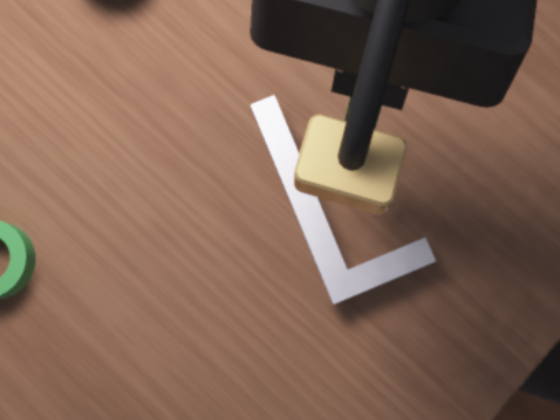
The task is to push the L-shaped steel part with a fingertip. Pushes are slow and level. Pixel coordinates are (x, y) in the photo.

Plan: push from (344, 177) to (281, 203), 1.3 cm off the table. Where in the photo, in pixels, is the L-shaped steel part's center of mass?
(327, 218)

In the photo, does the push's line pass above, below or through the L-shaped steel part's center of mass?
Above it

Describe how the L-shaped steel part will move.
It slides, and turns counterclockwise by about 25° (seen from above).
